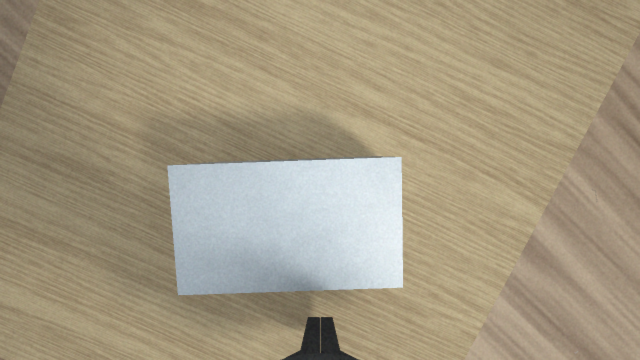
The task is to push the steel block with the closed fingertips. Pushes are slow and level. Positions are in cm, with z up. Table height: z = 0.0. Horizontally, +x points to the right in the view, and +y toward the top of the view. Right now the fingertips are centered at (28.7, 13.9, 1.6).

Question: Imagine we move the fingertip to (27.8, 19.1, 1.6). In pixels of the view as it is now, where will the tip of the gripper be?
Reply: (299, 231)

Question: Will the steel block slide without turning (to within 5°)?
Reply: Yes.

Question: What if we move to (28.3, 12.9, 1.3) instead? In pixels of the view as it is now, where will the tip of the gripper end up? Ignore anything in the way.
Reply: (311, 354)

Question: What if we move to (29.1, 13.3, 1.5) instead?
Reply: (328, 350)
